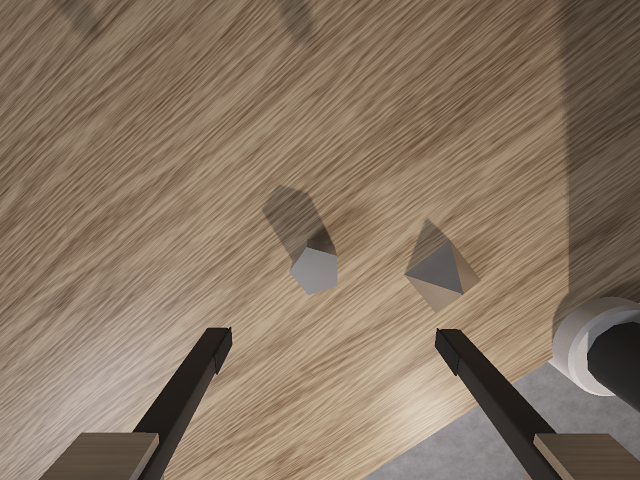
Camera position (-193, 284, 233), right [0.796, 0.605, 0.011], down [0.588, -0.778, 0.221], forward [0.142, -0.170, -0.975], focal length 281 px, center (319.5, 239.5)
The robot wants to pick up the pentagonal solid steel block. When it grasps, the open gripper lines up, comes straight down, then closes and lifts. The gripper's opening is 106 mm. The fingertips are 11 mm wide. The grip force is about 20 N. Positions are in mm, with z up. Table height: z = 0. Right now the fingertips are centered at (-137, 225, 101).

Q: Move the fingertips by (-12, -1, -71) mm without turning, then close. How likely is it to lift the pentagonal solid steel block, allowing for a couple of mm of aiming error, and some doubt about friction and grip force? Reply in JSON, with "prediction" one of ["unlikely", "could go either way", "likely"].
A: {"prediction": "could go either way"}
